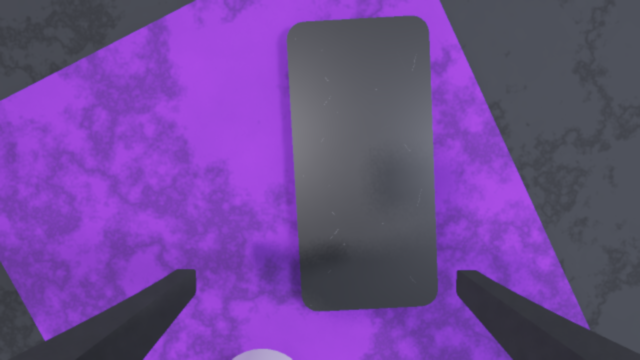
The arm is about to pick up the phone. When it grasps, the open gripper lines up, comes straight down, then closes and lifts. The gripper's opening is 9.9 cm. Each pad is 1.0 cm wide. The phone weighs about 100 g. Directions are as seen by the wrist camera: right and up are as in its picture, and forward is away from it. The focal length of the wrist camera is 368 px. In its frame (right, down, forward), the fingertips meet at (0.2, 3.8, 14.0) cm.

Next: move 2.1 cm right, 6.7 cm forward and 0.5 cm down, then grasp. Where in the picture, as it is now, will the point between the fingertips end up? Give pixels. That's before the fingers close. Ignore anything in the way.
(360, 256)

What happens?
The fingers miss it, and close on air.

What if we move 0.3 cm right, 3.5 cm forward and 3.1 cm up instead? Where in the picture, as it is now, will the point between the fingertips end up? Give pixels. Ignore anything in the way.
(331, 195)

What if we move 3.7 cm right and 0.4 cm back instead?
(425, 283)

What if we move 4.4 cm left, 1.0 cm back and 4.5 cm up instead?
(202, 160)

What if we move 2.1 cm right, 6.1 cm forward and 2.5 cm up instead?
(362, 205)

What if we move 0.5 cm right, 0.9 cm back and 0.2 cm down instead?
(340, 294)

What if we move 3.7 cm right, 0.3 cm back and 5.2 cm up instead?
(426, 144)
